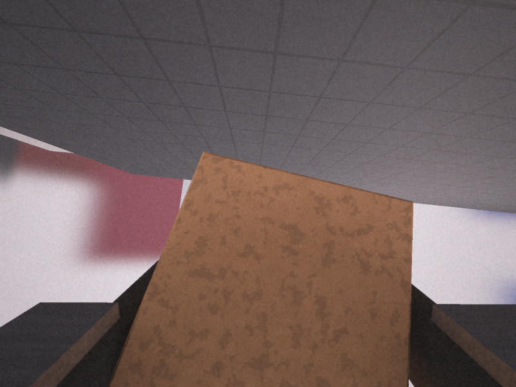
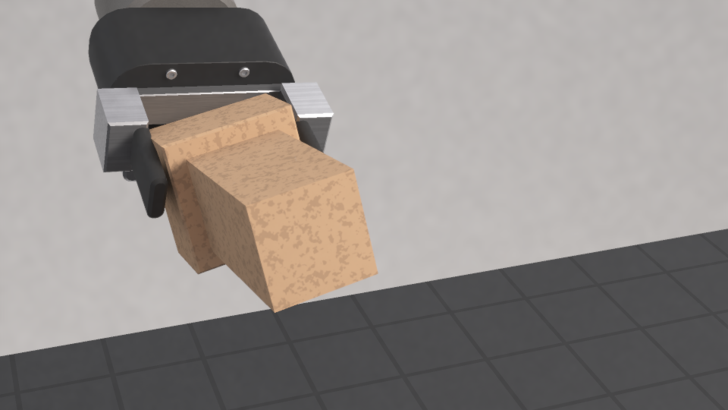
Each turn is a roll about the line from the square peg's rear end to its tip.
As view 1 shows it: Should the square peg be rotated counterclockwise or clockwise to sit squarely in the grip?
counterclockwise
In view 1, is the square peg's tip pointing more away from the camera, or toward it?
away
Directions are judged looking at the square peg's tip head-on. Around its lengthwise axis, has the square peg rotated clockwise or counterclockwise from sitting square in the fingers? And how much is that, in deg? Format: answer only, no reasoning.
counterclockwise, 15 degrees
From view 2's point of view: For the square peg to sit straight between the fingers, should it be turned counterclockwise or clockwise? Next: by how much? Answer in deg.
clockwise, 15 degrees
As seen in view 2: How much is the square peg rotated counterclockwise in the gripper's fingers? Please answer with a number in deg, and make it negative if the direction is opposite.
15
